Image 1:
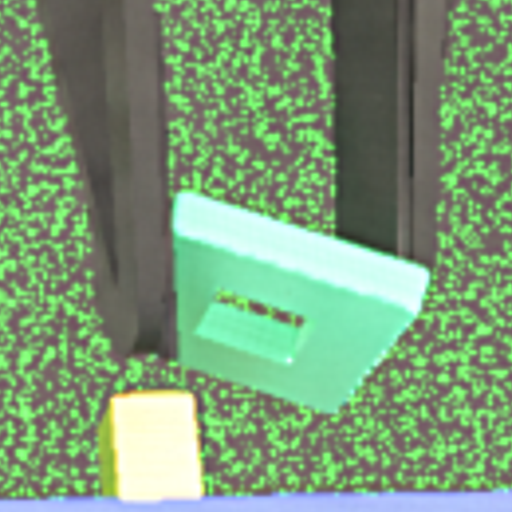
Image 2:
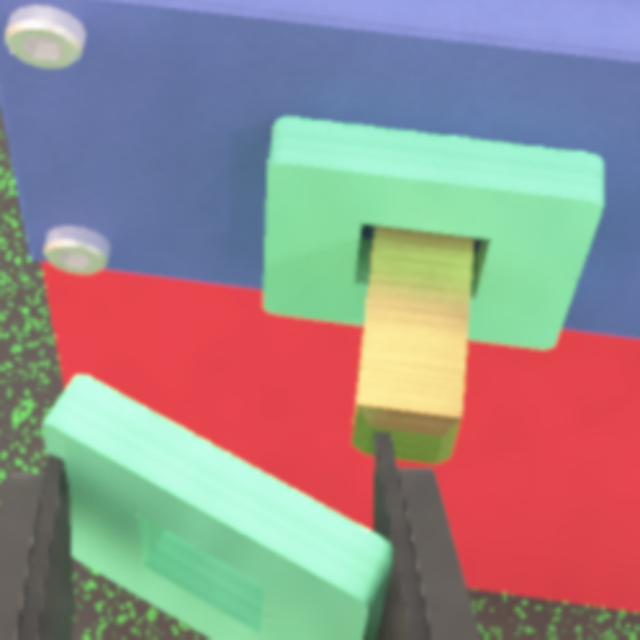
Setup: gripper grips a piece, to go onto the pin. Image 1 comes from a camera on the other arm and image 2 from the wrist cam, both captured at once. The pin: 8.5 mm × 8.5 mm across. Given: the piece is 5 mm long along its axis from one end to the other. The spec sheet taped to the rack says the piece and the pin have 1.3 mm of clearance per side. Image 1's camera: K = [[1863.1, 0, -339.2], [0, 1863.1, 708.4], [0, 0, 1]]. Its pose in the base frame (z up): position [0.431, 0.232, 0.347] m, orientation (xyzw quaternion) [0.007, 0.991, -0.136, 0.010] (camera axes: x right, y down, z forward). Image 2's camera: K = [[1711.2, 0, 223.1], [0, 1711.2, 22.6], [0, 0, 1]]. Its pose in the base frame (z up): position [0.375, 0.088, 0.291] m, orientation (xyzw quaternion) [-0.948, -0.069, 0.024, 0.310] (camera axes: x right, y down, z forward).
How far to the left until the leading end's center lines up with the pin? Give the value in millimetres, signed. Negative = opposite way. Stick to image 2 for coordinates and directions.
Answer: -13.1
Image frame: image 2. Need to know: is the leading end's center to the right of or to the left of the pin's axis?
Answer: left
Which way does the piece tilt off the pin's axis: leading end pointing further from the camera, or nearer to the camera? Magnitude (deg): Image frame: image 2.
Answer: further, 1 degree
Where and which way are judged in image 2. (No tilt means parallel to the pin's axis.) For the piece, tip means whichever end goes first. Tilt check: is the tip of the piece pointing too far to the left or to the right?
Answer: right
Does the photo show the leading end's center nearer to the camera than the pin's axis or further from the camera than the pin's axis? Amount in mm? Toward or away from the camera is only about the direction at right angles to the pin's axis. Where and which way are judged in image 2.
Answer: nearer, 0.2 mm
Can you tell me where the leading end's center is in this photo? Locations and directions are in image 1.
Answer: (254, 327)
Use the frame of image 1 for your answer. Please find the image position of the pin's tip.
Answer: (142, 402)
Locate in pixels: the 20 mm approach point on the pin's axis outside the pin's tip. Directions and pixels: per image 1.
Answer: (128, 240)
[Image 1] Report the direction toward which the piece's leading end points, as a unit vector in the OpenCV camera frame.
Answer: [-0.36, 0.91, -0.22]
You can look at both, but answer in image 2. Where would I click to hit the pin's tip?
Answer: (403, 445)
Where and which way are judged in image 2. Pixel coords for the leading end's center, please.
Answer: (230, 524)
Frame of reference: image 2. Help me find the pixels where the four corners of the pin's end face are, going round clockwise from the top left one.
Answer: (370, 426), (442, 436), (435, 464), (365, 454)
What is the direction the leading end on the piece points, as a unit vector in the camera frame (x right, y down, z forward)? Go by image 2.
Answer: [0.50, -0.68, 0.53]
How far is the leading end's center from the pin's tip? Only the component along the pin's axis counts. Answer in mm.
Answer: 8.7 mm
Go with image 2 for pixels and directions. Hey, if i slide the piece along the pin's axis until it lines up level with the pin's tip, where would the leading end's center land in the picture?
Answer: (245, 423)
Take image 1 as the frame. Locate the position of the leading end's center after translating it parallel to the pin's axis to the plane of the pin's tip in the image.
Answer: (262, 399)
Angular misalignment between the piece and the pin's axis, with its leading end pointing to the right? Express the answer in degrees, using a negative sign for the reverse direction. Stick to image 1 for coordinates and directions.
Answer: -21
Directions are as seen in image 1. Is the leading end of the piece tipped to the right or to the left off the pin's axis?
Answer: left
